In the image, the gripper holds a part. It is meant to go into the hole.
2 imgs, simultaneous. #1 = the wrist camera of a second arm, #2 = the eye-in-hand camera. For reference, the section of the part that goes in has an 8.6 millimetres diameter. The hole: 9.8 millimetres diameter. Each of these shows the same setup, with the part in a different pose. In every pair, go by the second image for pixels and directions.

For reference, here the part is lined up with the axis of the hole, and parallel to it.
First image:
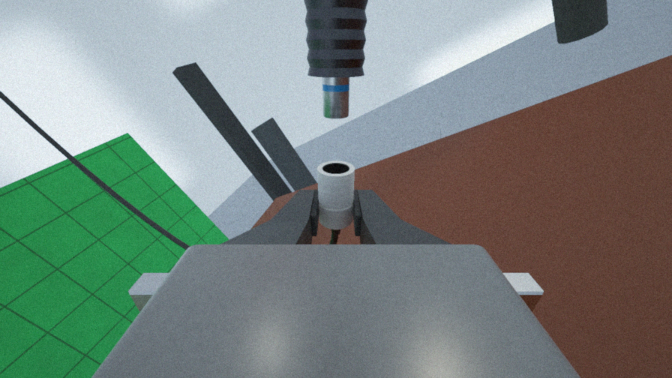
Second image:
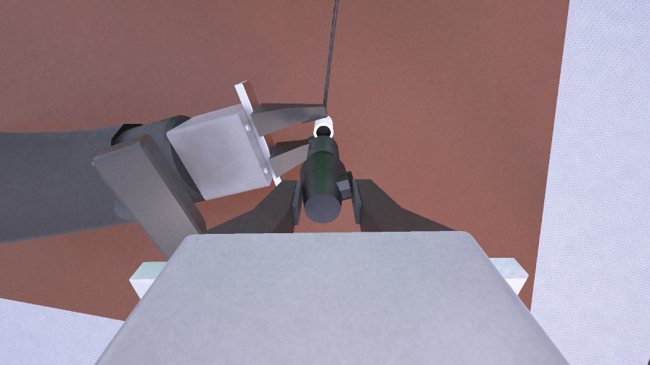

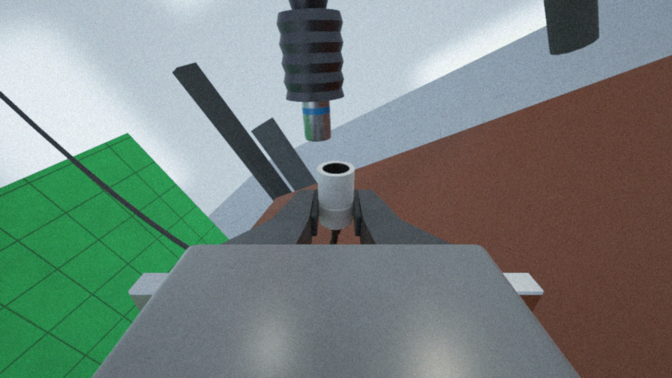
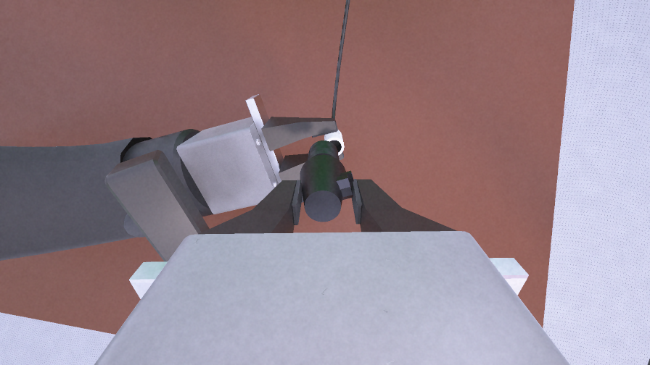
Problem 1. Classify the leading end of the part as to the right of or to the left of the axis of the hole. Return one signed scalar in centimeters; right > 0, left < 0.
-0.71
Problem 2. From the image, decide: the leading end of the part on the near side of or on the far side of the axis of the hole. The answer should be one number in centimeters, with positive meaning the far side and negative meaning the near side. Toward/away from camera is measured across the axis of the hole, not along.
-0.44
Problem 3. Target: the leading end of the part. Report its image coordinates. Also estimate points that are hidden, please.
(323, 148)

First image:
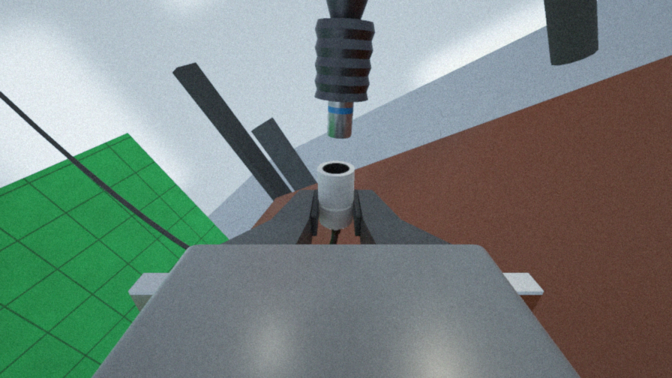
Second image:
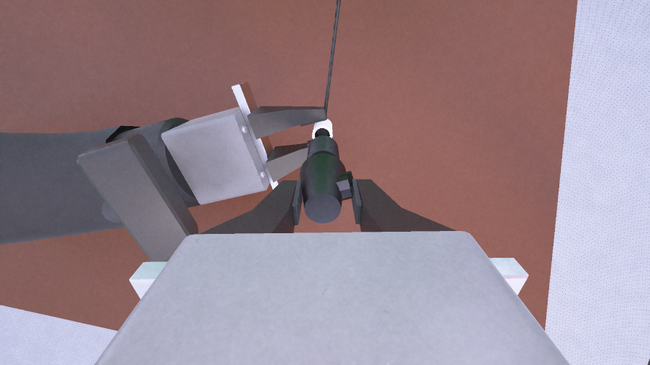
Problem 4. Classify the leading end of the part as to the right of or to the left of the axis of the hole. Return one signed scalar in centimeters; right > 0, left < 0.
0.12
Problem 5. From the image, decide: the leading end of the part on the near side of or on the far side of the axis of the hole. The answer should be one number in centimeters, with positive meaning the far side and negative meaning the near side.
0.07
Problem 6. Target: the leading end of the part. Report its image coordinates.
(323, 142)

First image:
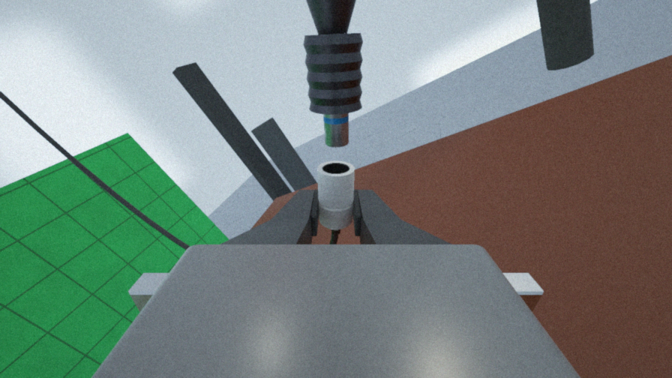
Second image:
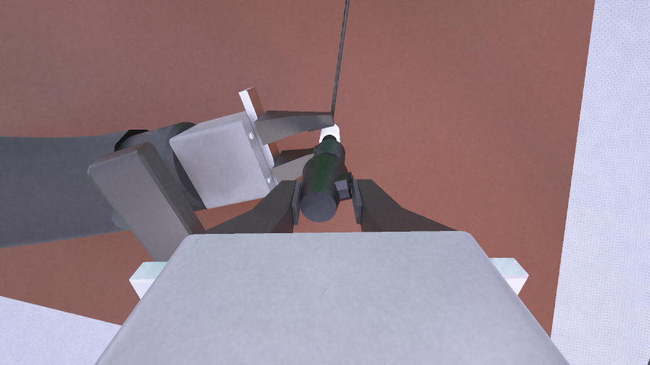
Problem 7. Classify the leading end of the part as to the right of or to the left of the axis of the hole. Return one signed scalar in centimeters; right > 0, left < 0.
0.17
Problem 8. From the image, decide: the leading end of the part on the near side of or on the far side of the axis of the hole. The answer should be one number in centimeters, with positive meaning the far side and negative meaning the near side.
-0.02
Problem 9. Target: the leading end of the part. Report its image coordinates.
(331, 146)

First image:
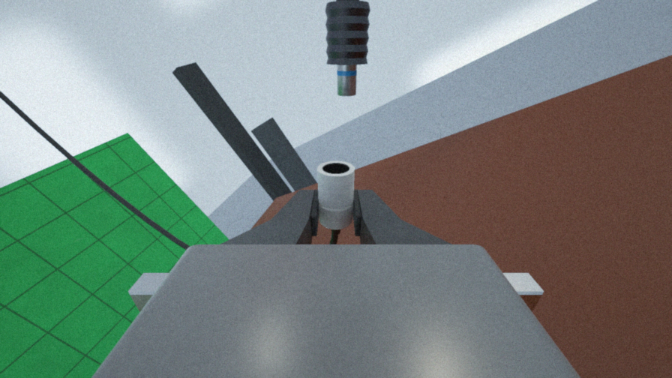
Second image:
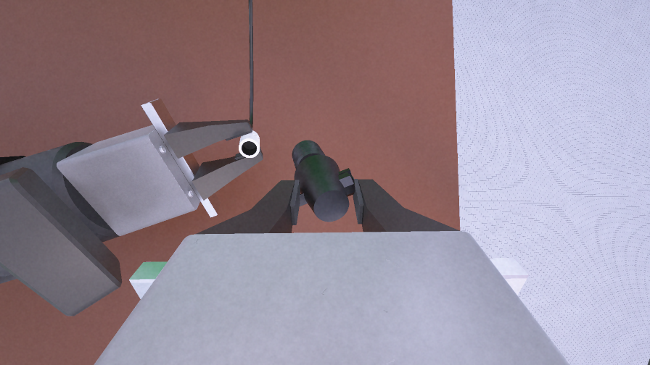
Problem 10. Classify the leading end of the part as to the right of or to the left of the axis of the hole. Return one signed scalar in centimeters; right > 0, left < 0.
3.49
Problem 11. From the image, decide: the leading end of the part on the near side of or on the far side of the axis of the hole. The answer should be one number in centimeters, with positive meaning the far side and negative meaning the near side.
-0.10
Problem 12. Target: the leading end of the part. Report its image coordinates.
(303, 148)
